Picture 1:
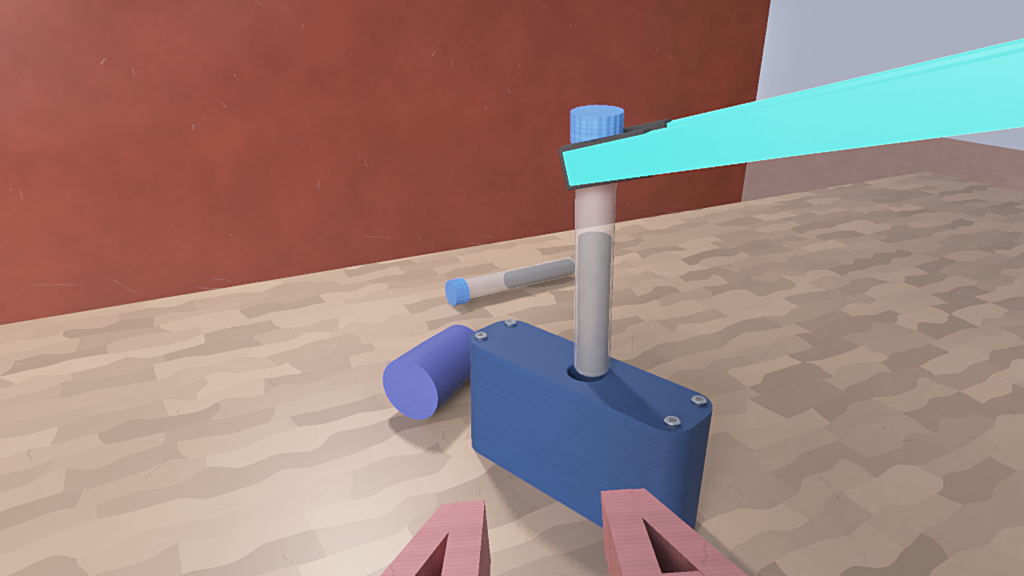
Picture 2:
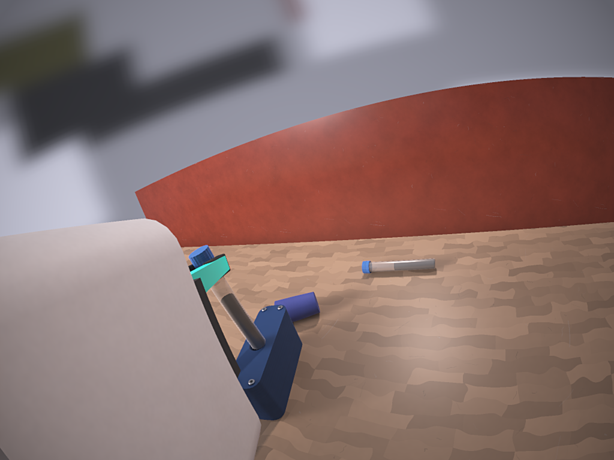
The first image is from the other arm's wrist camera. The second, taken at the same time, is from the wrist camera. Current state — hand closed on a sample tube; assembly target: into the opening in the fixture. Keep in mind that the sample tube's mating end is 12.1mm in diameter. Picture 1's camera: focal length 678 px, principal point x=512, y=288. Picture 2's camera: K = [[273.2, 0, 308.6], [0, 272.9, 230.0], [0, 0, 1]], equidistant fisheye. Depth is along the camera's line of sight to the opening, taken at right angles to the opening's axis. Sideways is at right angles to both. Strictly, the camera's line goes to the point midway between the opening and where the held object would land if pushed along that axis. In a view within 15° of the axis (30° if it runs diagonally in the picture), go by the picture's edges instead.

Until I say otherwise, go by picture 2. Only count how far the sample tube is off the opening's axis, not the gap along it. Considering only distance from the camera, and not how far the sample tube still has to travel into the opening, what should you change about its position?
Move it farther from the camera
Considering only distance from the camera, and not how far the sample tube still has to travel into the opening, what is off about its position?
It is too close to the camera
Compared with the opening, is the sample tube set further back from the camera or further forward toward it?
Further forward
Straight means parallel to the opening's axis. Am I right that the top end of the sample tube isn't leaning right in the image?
Yes
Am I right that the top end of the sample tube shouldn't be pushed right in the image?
No
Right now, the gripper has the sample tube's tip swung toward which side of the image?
Right
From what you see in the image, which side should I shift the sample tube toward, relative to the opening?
The left
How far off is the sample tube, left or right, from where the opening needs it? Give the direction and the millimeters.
1.8 mm right
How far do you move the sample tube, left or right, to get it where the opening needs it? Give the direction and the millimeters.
1.8 mm left
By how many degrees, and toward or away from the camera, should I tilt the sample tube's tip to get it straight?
2.6 degrees, away from the camera.
